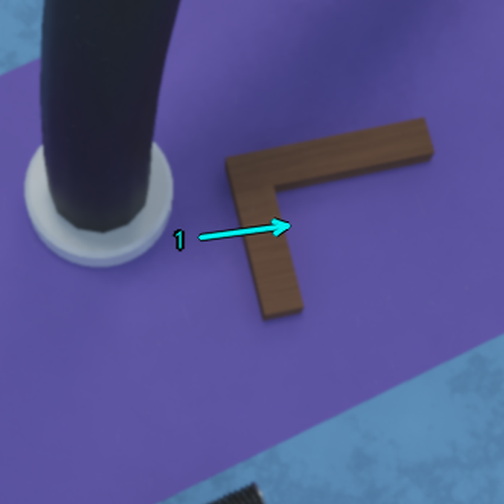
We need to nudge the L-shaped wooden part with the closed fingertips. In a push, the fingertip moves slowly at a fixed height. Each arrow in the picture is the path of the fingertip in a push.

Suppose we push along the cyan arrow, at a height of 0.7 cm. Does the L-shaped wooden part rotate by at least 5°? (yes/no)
yes
